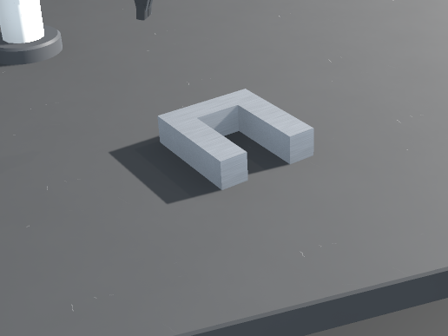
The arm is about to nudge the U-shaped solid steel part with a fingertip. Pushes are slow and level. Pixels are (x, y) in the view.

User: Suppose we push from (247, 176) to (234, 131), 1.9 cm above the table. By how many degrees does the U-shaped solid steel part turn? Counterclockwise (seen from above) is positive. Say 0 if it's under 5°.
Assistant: 0
